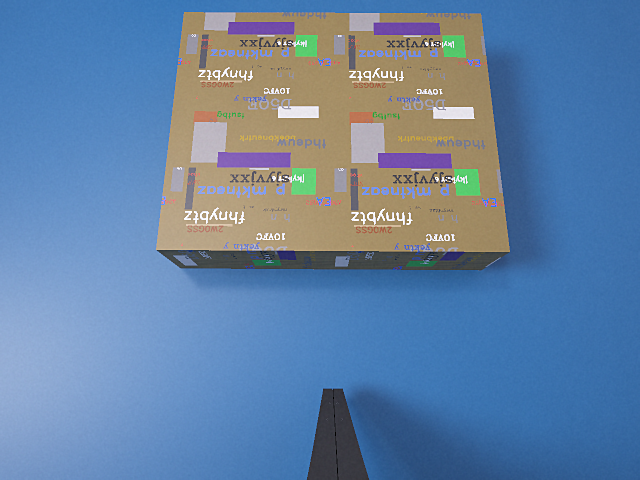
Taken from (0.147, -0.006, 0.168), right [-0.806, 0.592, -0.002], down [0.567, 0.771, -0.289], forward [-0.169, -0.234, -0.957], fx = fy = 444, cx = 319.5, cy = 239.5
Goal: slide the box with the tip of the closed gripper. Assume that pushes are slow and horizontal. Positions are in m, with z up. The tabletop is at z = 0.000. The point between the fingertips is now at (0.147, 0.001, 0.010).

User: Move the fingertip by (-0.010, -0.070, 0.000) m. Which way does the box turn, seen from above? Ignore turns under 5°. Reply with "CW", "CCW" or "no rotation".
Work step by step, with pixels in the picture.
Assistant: The push goes from (332, 392) to (242, 217).
In the picture, it goes mostly up.
The center of mass is at (331, 140).
The push's line passes left of the center of mass.
Pushing up, left of the center of mass, turns it clockwise.
Answer: CW

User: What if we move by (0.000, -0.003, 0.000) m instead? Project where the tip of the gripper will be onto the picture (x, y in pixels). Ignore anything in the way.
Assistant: (328, 385)

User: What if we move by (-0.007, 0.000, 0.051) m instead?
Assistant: (362, 382)

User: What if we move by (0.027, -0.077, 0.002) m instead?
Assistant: (147, 259)

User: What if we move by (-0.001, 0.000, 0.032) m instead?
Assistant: (338, 395)
